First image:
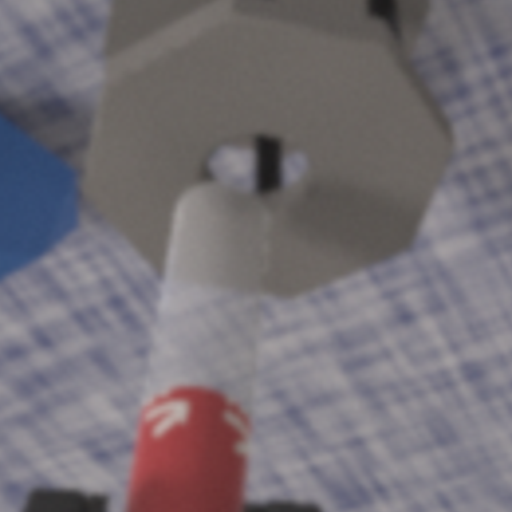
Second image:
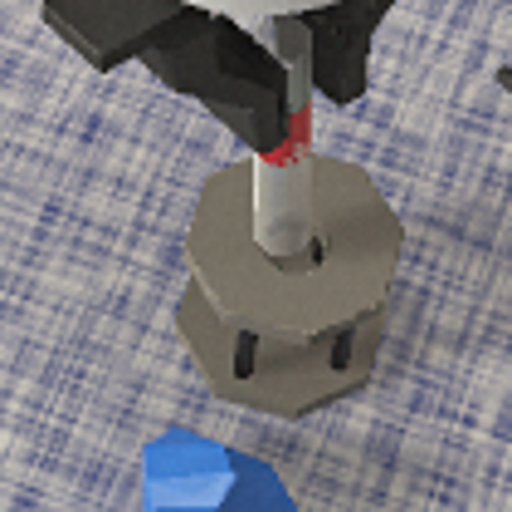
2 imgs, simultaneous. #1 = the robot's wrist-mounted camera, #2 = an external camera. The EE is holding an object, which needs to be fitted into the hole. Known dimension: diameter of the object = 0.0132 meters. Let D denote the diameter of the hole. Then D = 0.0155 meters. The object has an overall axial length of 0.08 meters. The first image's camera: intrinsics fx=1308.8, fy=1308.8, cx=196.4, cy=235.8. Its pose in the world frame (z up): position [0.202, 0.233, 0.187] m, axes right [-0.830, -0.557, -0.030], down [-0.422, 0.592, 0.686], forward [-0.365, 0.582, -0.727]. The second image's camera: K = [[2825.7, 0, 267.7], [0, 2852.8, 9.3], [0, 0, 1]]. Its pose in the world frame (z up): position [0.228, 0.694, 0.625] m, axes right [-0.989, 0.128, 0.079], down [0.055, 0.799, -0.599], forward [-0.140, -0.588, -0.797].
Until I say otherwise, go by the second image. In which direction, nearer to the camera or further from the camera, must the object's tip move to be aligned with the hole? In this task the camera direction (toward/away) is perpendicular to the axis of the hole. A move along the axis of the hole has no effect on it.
Further
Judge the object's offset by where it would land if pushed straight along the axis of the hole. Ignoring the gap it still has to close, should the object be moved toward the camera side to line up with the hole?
No
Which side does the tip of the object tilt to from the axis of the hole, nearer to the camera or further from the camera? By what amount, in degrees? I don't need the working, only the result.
Further, 1°
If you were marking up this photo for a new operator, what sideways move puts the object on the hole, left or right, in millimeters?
Right, 4 mm
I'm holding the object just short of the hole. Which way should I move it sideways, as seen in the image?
Right.
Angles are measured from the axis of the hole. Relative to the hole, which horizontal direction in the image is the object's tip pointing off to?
Right
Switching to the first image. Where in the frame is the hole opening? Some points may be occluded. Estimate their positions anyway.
(258, 180)
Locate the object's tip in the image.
(223, 213)
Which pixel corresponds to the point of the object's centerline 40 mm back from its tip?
(195, 425)
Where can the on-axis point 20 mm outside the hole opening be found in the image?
(258, 276)
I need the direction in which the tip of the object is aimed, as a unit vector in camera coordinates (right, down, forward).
[0.10, -0.64, 0.76]
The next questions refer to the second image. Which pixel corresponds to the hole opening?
(296, 243)
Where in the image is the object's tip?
(282, 235)
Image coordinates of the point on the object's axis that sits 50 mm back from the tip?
(282, 117)
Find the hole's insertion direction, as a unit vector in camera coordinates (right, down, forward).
[-0.08, 0.60, 0.80]
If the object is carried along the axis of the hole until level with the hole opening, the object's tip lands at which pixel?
(279, 253)
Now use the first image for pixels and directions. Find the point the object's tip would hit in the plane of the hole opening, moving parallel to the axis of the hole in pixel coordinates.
(224, 177)
